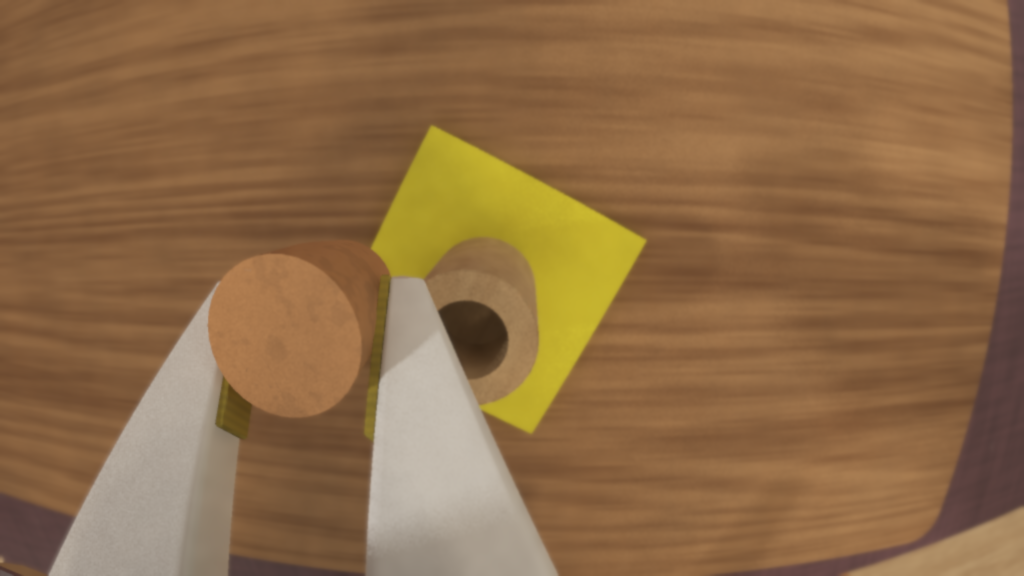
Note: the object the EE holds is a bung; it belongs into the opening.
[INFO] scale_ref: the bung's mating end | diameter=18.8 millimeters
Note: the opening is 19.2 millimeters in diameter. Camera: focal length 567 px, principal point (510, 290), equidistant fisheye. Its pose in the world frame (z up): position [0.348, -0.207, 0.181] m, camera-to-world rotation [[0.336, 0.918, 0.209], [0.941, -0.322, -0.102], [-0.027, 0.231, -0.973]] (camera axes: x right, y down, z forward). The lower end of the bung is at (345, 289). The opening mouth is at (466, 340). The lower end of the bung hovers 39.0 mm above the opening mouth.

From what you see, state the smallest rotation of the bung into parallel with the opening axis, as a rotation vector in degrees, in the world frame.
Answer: [0, 0, 0]

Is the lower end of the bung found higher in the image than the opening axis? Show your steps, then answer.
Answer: Leading end at (345, 289), opening at (466, 340)
Gap along the axis ≈ 39.0 mm
Pushed straight in, it lands at (398, 249)
Its miss has a component of 91.6 px toward the top of the picture
Scale that way ≈ 4.31 px/mm
Offset = 91.6 / 4.31 = 21.3 mm
=> yes

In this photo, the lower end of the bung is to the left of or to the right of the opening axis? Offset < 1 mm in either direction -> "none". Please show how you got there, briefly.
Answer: Leading end at (345, 289), opening at (466, 340)
Gap along the axis ≈ 39.0 mm
Pushed straight in, it lands at (398, 249)
Its miss has a component of 65.0 px left
Scale that way ≈ 4.37 px/mm
Offset = 65.0 / 4.37 = 14.9 mm
=> left

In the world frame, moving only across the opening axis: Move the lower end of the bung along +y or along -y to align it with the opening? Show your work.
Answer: Move right ≈ 14.9 mm, along [0.34, 0.94, 0.00]
Move toward the bottom of the picture ≈ 21.2 mm, along [0.94, -0.34, 0.00]
y: 14.9 × 0.94 + 21.2 × -0.34 = 6.8 mm
=> +y

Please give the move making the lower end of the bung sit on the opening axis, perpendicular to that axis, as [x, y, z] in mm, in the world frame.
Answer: [25.0, 6.9, 0.0]
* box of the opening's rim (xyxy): [425, 300, 508, 379]
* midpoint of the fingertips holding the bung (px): (321, 287)
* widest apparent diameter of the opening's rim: 84 px
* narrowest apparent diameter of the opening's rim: 78 px
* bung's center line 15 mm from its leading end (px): (312, 314)
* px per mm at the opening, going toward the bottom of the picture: 4.1
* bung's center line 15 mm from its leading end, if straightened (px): (312, 315)
